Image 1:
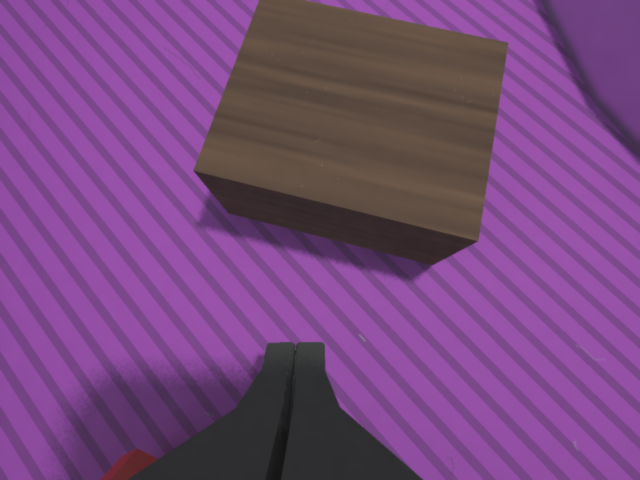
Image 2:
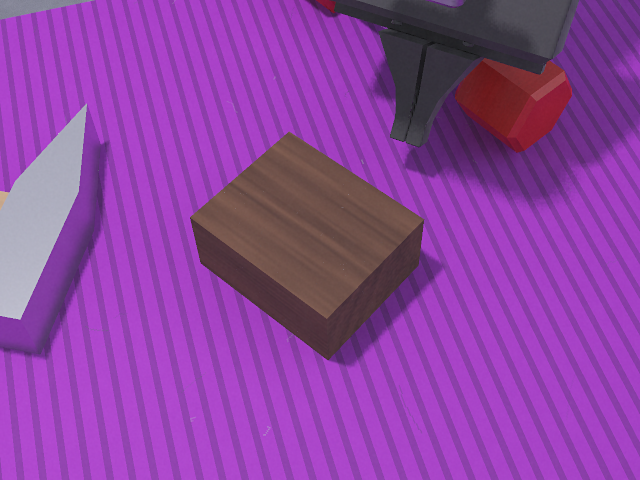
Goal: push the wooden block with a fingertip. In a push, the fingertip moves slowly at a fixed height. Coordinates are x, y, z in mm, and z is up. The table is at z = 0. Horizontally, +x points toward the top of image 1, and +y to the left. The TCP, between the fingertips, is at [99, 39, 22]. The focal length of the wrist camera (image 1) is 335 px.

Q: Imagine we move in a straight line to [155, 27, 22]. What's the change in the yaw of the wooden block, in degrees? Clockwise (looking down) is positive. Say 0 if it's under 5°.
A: 0

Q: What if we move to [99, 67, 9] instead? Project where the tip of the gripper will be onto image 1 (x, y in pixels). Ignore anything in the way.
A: [211, 357]

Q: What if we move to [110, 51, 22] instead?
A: [256, 323]

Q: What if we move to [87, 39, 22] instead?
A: [295, 409]
